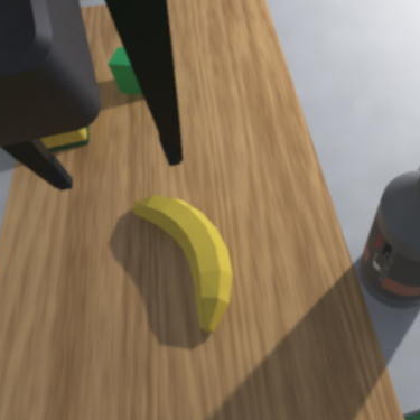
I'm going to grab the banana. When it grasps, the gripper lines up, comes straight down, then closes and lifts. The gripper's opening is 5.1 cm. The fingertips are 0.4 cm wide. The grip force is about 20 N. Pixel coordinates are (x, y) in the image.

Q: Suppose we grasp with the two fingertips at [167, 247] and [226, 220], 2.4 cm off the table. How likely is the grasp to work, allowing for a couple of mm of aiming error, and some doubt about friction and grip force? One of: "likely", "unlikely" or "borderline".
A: borderline
